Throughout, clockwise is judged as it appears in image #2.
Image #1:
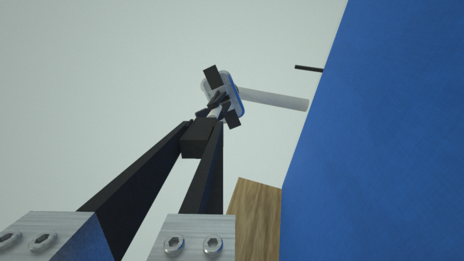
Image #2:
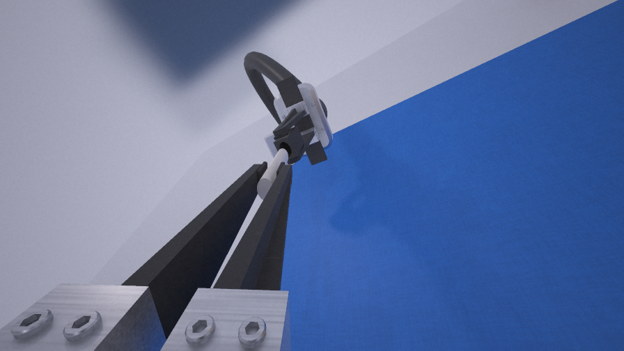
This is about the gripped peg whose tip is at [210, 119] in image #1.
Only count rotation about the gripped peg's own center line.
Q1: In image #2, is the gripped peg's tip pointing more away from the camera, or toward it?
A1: Away
